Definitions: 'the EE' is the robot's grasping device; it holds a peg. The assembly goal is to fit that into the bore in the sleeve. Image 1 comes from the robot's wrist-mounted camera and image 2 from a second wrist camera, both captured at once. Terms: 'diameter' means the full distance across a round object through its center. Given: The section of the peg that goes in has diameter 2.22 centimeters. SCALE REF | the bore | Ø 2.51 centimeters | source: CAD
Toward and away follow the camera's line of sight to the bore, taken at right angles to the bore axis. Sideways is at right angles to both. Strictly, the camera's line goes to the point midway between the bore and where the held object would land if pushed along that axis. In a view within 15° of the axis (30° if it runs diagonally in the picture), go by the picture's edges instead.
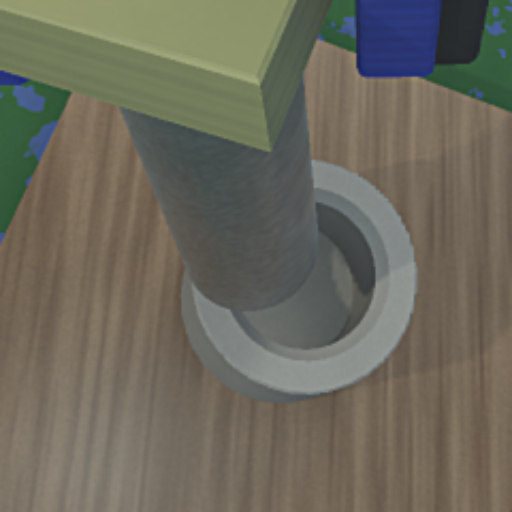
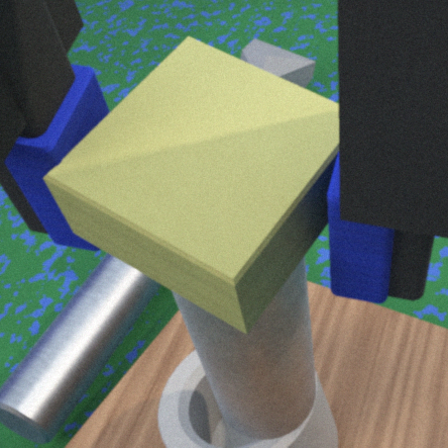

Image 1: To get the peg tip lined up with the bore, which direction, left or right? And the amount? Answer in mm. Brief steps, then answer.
Tip at [251, 246], bore at [307, 270]
Gap along the axis ≈ 7.0 mm
Pushed straight in, it lands at [246, 254]
Its miss has a component of 61.6 px left
Scale that way ≈ 5.81 px/mm
Offset = 61.6 / 5.81 = 10.6 mm
So: Right, 10.6 mm

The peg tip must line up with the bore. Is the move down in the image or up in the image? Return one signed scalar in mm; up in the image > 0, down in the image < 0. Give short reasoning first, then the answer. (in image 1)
Tip at [251, 246], bore at [307, 270]
Gap along the axis ≈ 7.0 mm
Pushed straight in, it lands at [246, 254]
Its miss has a component of 14.5 px up in the image
Scale that way ≈ 5.98 px/mm
Offset = 14.5 / 5.98 = 2.4 mm
So: -2.4

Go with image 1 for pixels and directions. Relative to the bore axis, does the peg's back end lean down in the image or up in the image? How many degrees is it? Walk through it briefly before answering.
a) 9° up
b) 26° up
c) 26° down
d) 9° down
Tip at [251, 246]
50 mm back along its center line: [216, 102]
If it were straight, that would be at [305, 166]
The difference has a component of 63.5 px up in the image
At about 7.9 px/mm, that's 63.5 / 7.9 = 8.0 mm
Its back end leans asin(8.0 / 50) = 9° that way, so its tip points down in the image
So: a

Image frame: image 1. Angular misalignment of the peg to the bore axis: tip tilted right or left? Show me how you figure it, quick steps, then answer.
Tip at [251, 246]
50 mm back along its center line: [216, 102]
If it were straight, that would be at [305, 166]
The difference has a component of 89.3 px left
At about 8.13 px/mm, that's 89.3 / 8.13 = 11.0 mm
Its back end leans asin(11.0 / 50) = 13° that way, so its tip points right
So: Right
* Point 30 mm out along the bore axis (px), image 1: [344, 235]
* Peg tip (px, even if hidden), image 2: [267, 392]
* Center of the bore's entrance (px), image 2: [236, 394]
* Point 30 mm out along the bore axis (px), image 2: [196, 318]
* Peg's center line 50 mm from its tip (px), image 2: [242, 286]
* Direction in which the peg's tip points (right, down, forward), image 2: [0.01, 0.57, 0.82]
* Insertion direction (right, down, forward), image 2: [0.19, 0.71, 0.68]
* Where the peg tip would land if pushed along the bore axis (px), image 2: [275, 408]

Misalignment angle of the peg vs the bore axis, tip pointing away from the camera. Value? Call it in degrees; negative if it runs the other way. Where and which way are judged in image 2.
15

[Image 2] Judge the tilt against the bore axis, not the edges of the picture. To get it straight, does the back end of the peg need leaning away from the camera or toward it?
Away from the camera

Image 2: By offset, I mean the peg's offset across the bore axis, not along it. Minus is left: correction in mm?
-6.6 mm

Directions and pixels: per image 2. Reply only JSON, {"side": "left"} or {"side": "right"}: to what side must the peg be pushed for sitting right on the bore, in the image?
{"side": "left"}
